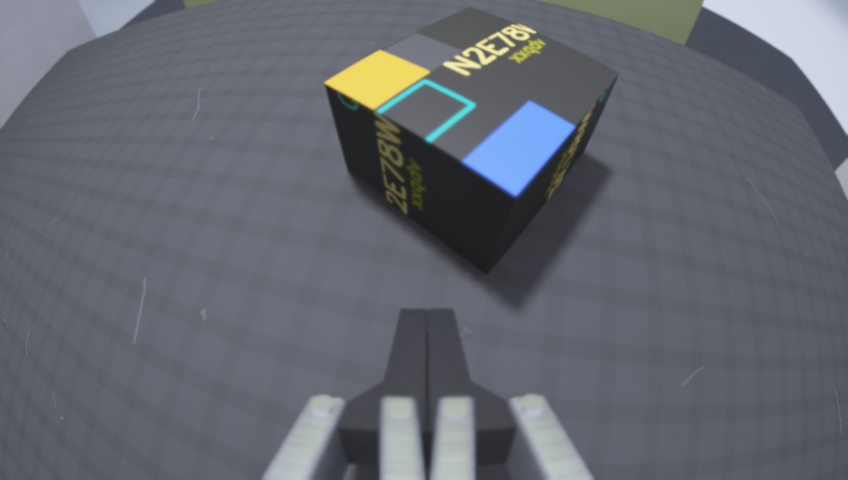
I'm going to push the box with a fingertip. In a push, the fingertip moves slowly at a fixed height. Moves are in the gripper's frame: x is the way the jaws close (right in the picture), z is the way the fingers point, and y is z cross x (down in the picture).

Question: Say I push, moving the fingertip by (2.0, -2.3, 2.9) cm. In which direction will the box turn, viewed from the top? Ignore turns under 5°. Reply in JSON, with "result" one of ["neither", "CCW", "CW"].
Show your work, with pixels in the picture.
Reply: The push goes from (427, 328) to (486, 222).
In the picture, it goes mostly up.
The center of mass is at (480, 118). Projected to the push's height, it's at (475, 148).
The push's line passes right of the center of mass.
Pushing up, right of the center of mass, turns it counterclockwise.
Answer: {"result": "CCW"}
